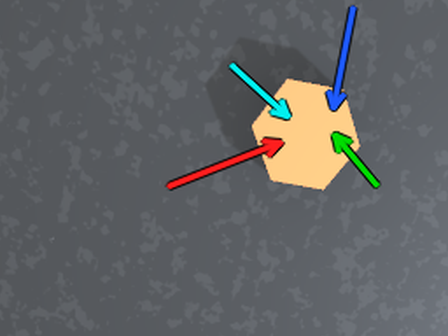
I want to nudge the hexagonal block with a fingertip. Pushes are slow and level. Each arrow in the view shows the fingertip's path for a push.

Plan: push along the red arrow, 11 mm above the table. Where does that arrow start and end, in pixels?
From [169, 185] to [280, 142]

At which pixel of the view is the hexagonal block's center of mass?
[305, 134]

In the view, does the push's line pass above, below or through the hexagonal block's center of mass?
Through it

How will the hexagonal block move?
It slides along with almost no turn.
